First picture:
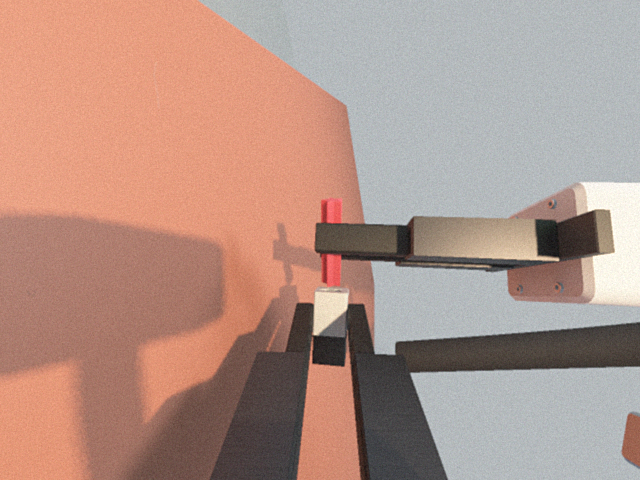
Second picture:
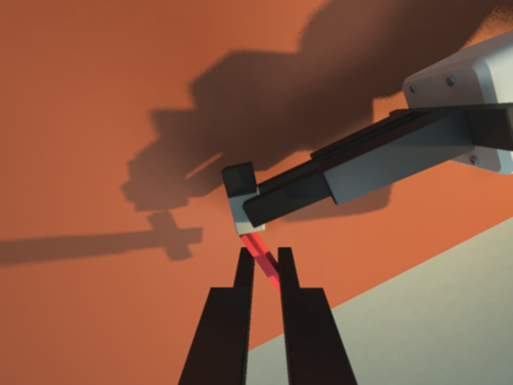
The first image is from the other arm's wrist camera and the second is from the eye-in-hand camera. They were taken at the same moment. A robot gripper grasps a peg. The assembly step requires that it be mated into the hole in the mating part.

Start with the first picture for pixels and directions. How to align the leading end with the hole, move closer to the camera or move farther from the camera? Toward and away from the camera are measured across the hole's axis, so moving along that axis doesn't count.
Closer
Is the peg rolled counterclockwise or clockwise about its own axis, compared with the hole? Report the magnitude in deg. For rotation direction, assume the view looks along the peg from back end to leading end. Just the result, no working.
Counterclockwise, 1 degree
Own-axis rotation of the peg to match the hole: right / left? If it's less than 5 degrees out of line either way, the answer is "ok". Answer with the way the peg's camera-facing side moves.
ok
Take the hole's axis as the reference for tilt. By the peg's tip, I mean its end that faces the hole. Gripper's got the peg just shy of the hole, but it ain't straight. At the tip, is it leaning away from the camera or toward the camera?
Away
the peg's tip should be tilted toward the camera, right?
yes
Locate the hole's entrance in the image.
x=331, y=289
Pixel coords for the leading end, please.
x=331, y=282
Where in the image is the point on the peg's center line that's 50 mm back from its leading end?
x=332, y=201
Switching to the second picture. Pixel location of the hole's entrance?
x=251, y=226
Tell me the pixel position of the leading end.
x=245, y=232
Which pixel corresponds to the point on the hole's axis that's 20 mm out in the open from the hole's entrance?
x=257, y=253
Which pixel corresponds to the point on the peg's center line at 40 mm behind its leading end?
x=276, y=277
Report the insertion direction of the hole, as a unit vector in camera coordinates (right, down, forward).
[-0.21, -0.95, -0.25]
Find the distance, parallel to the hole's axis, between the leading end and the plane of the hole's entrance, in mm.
3.3 mm
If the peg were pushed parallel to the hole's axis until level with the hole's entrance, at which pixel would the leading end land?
x=244, y=227
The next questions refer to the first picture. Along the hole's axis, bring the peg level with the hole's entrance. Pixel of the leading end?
x=331, y=288
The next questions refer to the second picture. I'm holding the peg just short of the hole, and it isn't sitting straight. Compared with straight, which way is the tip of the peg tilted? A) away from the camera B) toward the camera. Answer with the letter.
A
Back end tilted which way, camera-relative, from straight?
Toward the camera.
